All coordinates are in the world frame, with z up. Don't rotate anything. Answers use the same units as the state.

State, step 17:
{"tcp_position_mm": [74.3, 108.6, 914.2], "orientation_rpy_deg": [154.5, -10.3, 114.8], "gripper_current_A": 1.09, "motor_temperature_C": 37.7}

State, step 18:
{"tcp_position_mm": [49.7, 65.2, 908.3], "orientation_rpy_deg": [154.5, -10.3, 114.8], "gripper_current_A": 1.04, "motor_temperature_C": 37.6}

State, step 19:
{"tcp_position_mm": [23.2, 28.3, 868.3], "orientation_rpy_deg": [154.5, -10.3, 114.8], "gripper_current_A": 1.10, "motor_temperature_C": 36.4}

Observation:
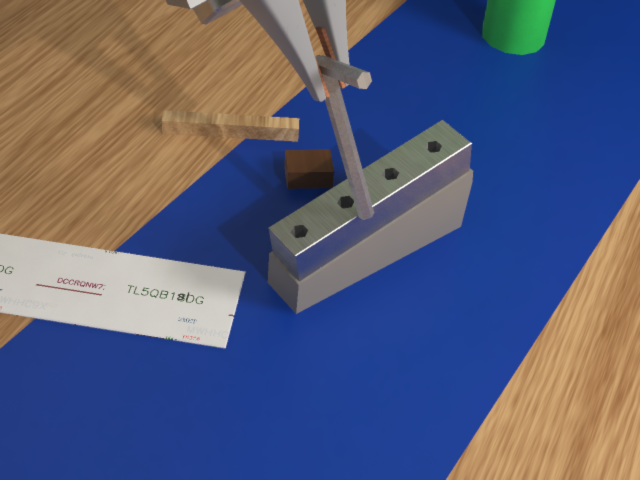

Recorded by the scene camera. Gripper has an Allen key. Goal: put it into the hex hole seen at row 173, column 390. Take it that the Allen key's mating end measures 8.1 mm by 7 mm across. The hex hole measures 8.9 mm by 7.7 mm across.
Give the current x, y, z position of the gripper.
[23.2, 28.3, 868.3]
